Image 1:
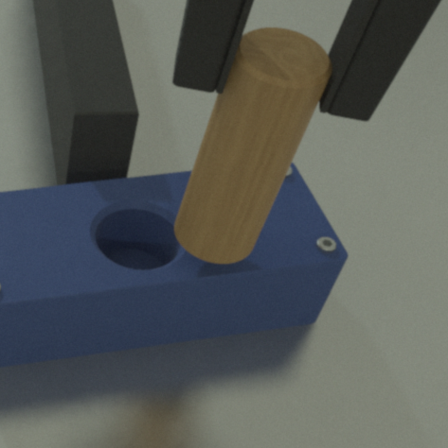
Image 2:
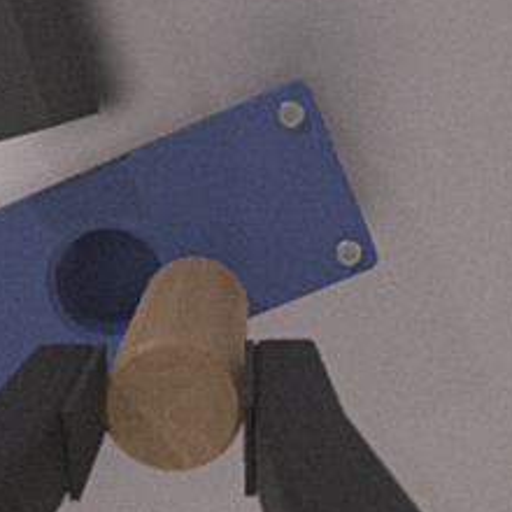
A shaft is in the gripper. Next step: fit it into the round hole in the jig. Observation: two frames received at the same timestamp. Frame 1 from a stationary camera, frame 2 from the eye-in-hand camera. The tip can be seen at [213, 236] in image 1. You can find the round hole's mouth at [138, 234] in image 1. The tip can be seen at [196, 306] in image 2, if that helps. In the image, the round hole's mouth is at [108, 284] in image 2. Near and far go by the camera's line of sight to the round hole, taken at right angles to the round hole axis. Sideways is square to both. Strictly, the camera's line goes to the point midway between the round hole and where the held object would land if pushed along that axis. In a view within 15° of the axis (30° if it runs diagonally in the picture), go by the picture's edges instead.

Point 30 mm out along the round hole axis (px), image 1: [157, 150]
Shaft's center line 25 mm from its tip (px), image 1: [240, 166]
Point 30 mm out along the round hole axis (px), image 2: [76, 324]
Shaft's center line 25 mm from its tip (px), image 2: [187, 342]
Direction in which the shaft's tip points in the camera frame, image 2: [-0.03, -0.24, 0.97]
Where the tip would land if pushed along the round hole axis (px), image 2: [199, 298]
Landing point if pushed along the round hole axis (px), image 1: [207, 253]
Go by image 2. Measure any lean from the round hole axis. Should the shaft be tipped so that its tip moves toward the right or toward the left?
Its tip should move toward the right.
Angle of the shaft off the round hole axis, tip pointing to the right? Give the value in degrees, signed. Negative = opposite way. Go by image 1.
-3
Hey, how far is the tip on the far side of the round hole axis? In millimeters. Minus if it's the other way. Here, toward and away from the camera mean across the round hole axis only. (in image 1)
-1
